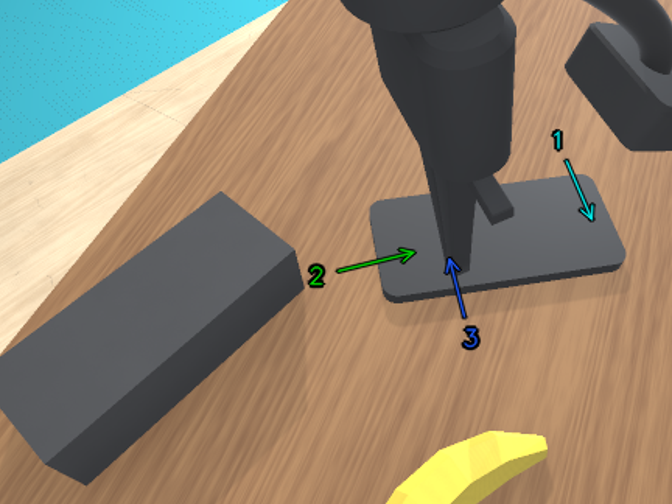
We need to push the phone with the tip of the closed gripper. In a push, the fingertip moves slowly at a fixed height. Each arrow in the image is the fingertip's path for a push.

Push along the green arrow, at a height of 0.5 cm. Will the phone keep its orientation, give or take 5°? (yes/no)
yes
